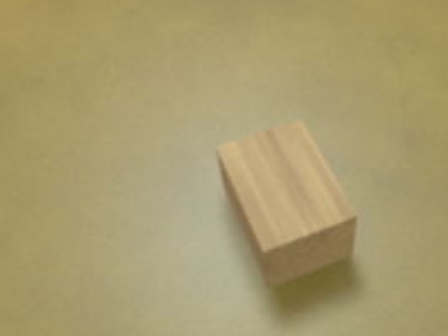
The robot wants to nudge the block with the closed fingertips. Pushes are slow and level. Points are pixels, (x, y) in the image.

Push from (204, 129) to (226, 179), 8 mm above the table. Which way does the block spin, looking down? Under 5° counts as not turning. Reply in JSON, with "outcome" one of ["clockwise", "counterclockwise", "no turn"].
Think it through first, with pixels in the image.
In the image, it goes mostly down.
The center of mass is at (284, 200).
The push's line passes left of the center of mass.
Pushing down, left of the center of mass, turns it counterclockwise.
Answer: {"outcome": "counterclockwise"}
